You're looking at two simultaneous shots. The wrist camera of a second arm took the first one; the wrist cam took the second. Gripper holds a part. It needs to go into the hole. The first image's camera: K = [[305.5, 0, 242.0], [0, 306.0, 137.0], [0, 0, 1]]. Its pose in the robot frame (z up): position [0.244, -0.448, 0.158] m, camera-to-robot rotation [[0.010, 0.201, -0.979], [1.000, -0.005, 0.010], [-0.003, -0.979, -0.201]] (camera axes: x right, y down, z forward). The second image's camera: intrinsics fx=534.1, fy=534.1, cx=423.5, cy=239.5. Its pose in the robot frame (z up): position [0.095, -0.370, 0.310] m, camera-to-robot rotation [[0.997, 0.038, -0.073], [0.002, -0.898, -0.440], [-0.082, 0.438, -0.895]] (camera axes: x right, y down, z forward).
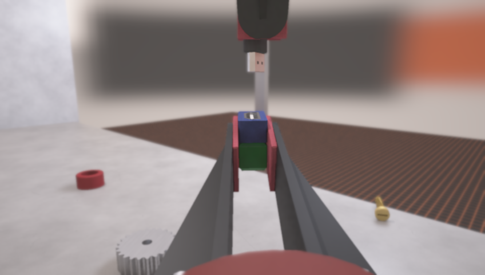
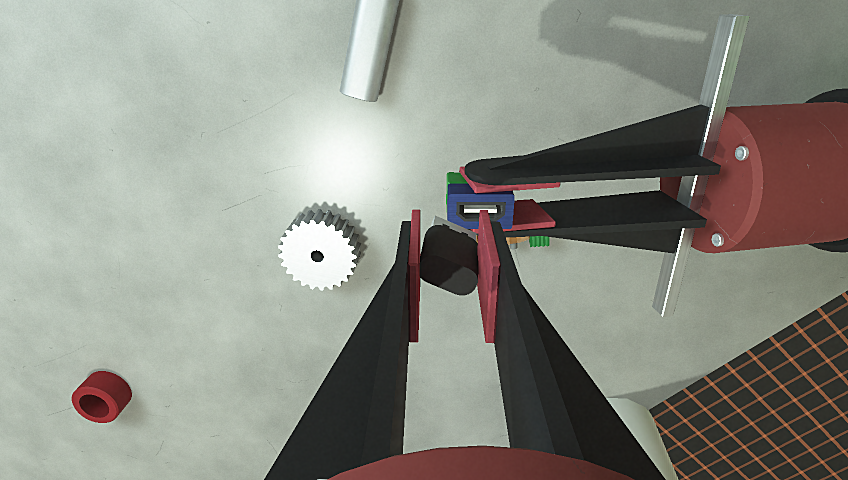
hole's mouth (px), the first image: (251, 115)
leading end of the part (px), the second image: (452, 229)
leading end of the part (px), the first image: (255, 72)
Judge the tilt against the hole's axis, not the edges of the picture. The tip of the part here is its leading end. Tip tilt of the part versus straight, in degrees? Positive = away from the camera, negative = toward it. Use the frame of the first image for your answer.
-5°
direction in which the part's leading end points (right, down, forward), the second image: [0.10, -0.45, 0.89]
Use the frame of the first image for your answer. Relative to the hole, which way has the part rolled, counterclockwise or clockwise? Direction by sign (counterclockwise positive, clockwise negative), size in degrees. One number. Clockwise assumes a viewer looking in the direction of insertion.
-23
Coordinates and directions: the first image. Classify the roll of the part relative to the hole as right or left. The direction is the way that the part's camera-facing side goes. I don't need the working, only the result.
left
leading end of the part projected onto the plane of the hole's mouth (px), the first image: (255, 111)
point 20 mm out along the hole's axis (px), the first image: (251, 72)
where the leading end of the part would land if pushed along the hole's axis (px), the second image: (450, 205)
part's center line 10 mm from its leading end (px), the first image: (255, 50)
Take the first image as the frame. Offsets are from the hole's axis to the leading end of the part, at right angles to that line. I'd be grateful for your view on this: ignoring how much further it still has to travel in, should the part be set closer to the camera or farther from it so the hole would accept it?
closer
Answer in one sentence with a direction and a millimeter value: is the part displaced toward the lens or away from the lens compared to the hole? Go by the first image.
It is displaced 10 mm away from the lens.
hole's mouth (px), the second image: (480, 211)
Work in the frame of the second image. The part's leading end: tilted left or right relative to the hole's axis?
right
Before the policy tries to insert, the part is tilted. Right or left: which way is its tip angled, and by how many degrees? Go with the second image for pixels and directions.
Right, 5 degrees
